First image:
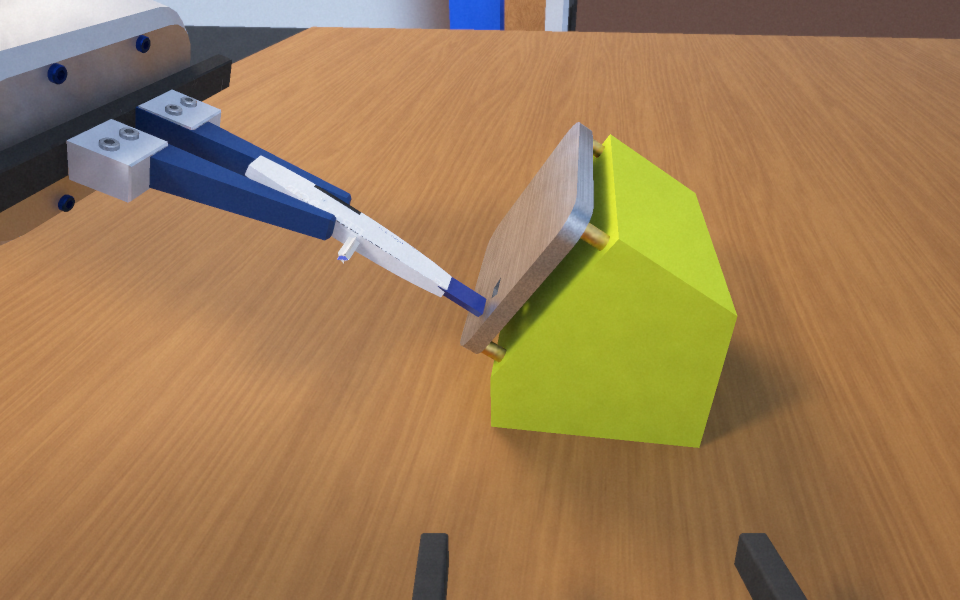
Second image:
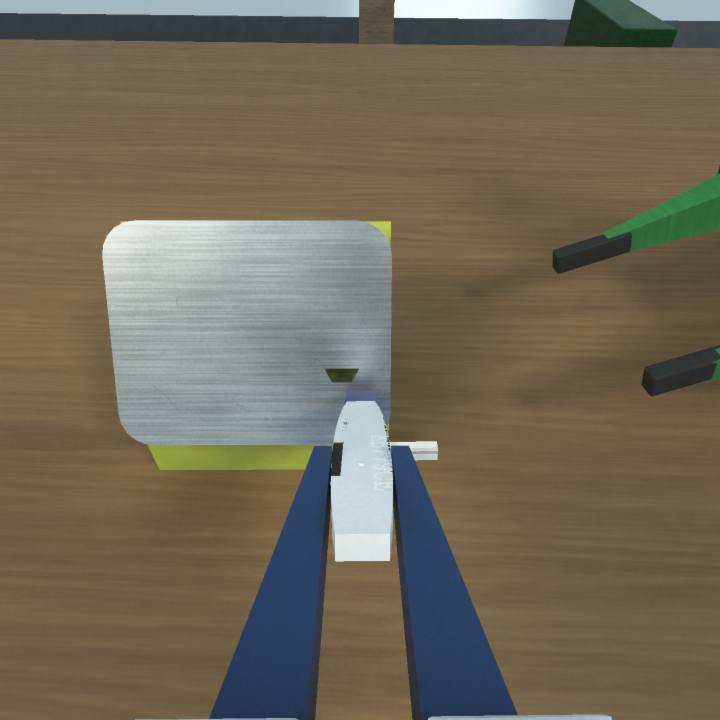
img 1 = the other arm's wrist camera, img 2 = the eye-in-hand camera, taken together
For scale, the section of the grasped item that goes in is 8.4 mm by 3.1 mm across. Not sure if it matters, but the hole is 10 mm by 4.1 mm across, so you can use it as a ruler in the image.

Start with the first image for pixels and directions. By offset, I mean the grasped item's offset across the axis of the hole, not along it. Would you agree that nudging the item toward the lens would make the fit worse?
Yes
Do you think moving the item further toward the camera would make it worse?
Yes
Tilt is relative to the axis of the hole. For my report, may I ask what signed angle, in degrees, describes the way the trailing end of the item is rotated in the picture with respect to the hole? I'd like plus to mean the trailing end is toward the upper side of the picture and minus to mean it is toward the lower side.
+2°
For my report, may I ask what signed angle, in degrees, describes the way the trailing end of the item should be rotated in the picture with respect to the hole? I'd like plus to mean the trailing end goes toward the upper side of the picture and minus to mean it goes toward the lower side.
-2°
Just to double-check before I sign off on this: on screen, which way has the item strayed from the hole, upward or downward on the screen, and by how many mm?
Downward, 8 mm
